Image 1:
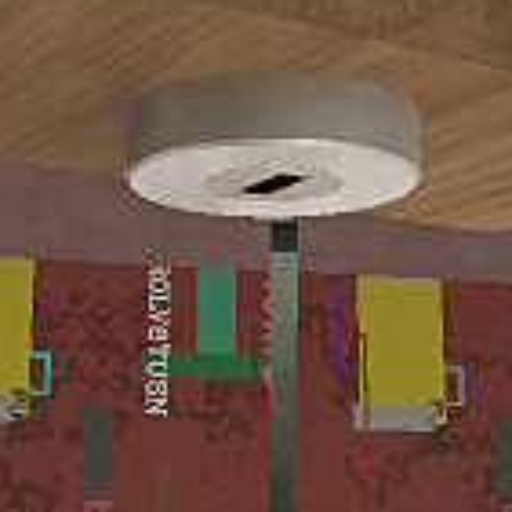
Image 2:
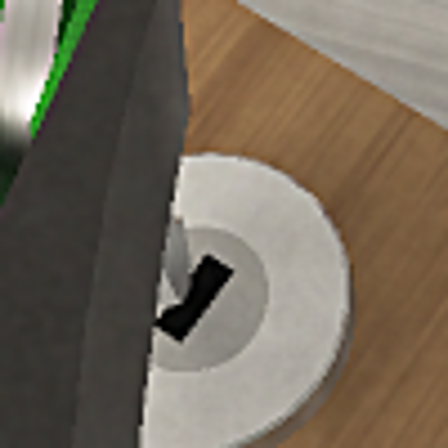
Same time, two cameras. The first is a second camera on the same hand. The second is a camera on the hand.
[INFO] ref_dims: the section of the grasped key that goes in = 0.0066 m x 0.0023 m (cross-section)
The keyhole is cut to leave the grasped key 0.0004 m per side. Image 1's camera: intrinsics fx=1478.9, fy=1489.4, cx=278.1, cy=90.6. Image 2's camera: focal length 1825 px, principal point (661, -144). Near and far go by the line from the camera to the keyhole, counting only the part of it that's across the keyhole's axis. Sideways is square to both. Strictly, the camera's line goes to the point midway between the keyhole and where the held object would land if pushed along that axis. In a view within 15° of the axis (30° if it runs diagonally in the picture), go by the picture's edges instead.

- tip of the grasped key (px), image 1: (284, 225)
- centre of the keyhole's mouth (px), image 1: (273, 184)
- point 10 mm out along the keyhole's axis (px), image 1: (273, 295)
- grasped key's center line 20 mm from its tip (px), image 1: (282, 457)
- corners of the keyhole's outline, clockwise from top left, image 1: (237, 190), (281, 172), (310, 177), (265, 194)
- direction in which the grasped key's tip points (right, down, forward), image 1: [0.01, -0.96, 0.29]
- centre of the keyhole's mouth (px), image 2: (194, 298)
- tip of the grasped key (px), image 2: (176, 277)
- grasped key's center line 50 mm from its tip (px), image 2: (47, 29)
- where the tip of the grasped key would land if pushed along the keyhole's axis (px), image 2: (183, 288)
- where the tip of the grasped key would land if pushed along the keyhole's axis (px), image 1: (283, 186)
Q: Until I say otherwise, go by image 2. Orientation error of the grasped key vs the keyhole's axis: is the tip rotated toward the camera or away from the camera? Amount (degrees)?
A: toward, 1°
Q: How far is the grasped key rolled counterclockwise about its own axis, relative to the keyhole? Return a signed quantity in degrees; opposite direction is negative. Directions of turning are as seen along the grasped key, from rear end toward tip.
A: 33
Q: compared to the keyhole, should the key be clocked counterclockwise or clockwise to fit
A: clockwise
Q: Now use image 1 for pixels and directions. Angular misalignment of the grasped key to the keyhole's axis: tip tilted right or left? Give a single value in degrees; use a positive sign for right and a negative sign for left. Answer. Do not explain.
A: 1
